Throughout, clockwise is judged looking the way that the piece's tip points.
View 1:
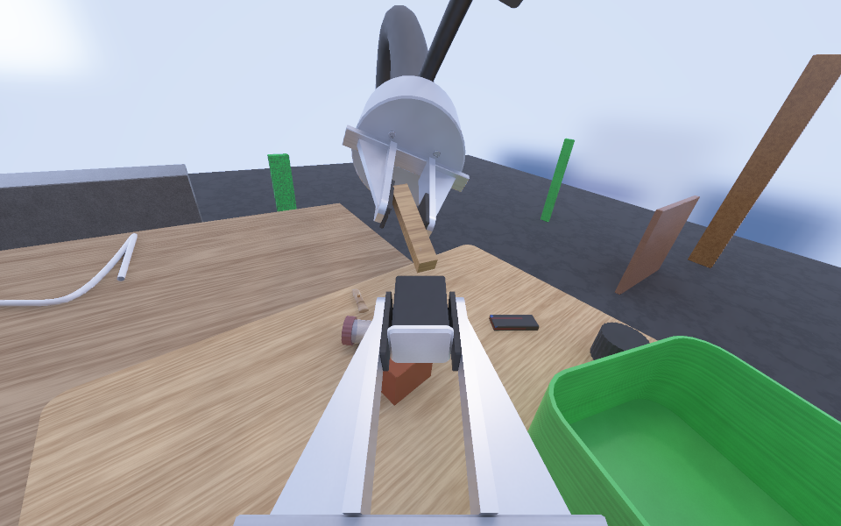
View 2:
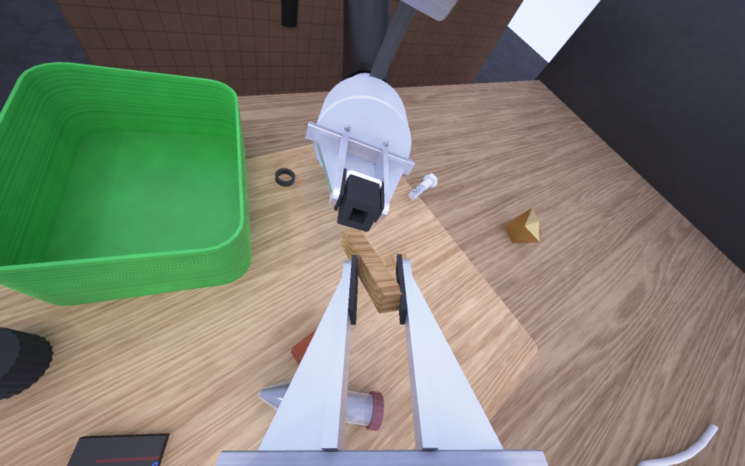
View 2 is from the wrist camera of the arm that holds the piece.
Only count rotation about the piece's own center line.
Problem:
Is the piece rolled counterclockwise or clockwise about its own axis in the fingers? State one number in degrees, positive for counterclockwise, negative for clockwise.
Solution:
-17
